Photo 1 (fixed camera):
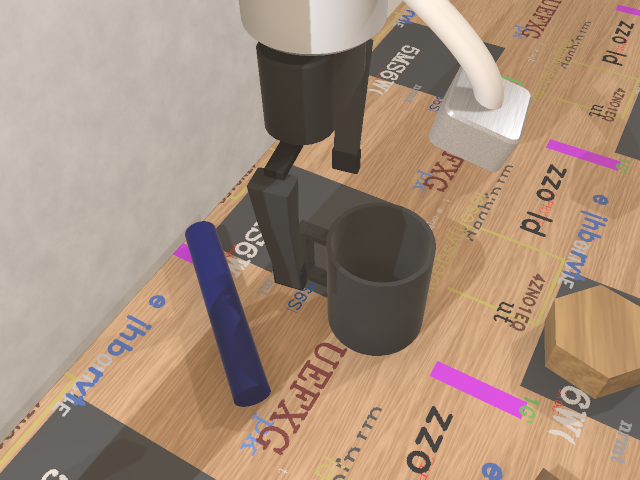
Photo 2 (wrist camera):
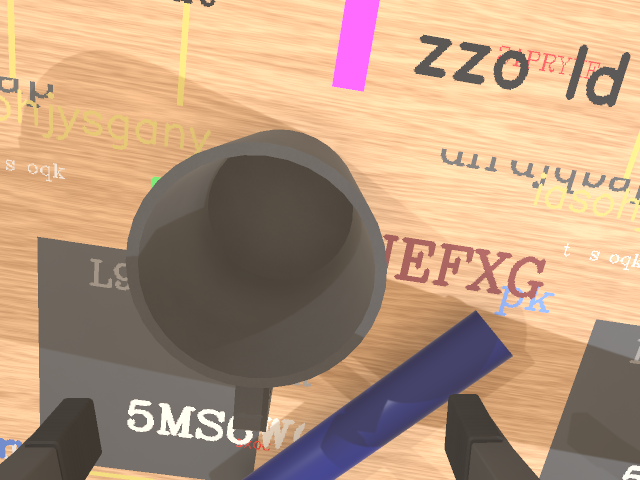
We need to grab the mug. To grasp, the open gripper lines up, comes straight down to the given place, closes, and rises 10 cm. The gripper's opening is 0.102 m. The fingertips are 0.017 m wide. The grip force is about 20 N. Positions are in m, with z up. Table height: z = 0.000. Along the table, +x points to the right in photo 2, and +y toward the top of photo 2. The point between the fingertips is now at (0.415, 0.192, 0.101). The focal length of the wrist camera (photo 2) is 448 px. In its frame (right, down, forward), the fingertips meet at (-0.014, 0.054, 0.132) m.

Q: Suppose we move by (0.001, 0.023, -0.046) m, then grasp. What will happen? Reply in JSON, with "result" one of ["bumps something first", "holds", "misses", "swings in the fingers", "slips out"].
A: {"result": "holds"}

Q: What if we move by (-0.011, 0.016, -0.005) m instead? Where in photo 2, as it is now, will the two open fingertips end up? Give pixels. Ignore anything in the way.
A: (61, 368) and (408, 364)

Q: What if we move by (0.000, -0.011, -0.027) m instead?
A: (138, 402) and (423, 399)

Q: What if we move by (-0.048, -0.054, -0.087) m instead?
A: (99, 401) and (298, 399)

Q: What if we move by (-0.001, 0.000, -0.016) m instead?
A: (118, 393) and (429, 390)

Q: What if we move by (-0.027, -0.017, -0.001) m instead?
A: (17, 471) and (351, 468)
